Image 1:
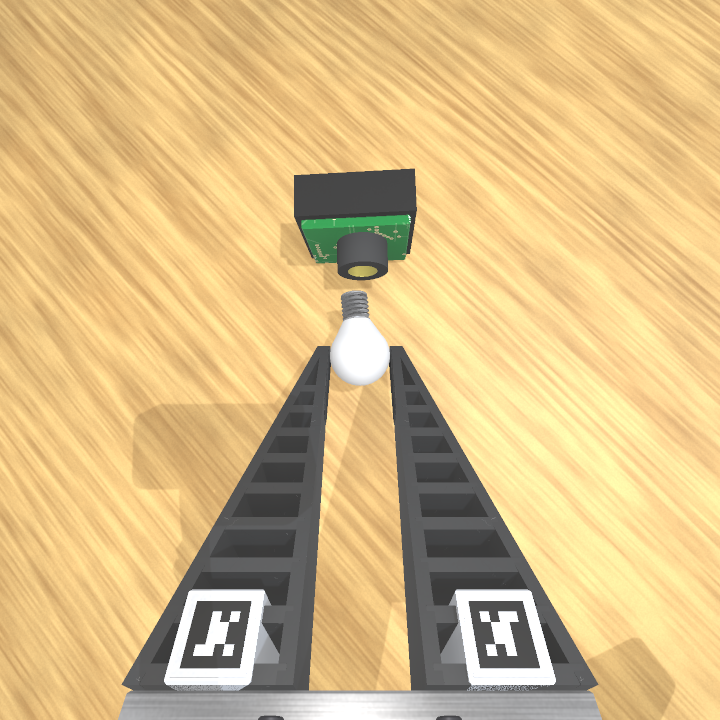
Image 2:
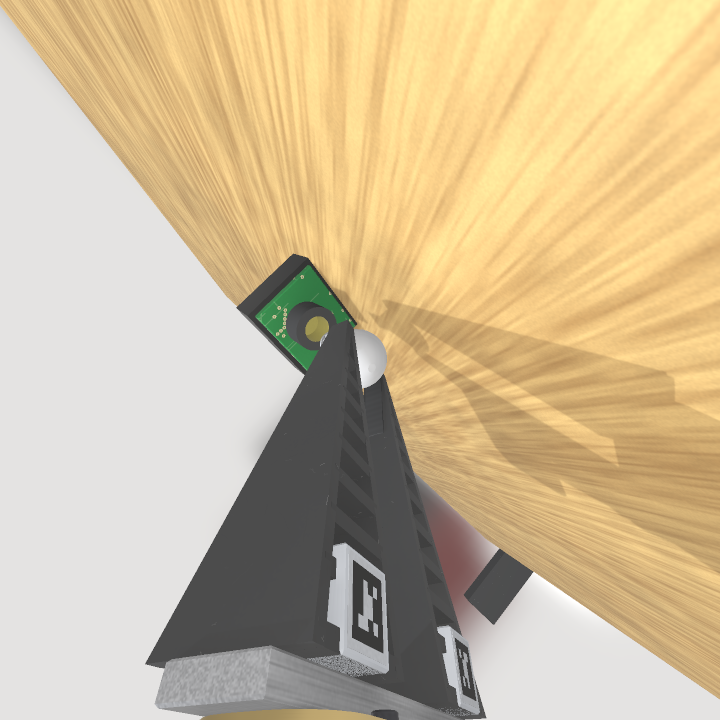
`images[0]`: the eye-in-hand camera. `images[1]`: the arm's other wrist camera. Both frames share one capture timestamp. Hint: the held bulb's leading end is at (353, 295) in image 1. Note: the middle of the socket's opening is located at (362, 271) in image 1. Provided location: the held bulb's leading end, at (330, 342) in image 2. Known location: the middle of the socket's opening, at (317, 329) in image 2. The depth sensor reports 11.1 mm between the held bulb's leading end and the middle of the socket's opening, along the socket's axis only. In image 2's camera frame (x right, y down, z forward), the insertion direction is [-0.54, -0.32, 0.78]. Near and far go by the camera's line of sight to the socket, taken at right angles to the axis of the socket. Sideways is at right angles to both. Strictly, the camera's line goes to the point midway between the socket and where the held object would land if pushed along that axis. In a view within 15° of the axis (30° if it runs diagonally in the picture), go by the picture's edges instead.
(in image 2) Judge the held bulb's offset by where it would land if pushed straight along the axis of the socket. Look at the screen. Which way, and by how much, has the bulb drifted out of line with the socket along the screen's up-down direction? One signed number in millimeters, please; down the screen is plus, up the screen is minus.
+2.5 mm
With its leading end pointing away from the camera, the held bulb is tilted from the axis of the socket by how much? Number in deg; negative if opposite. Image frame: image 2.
5
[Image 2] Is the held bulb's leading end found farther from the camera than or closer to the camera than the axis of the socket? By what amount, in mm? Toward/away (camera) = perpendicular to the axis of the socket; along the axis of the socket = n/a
farther, 3.5 mm
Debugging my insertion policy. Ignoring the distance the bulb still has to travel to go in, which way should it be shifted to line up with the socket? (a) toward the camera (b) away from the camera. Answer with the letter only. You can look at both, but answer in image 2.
a
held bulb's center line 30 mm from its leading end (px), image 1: (360, 362)
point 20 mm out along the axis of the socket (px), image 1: (363, 315)
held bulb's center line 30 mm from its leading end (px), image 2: (360, 361)
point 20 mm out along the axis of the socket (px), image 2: (337, 340)
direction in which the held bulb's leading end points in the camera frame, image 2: [-0.48, -0.29, 0.83]
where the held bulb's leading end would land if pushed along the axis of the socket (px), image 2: (319, 336)
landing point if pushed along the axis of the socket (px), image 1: (353, 270)
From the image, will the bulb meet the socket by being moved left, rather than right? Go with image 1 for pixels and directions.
No
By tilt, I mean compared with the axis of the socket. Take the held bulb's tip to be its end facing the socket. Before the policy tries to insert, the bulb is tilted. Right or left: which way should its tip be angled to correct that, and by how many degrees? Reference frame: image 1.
Right, 4 degrees
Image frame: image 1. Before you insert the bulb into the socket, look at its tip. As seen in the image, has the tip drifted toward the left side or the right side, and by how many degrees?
The left side, 4 degrees
